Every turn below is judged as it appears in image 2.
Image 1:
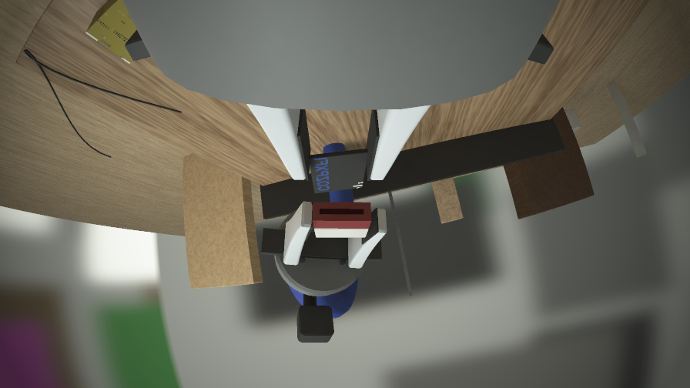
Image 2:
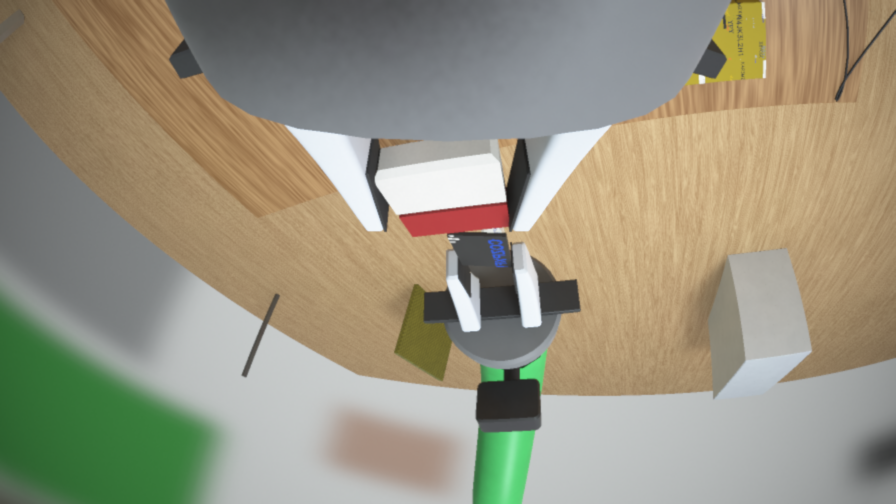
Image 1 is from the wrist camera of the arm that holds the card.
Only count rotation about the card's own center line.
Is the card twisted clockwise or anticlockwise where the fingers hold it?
clockwise

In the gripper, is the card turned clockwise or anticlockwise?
clockwise
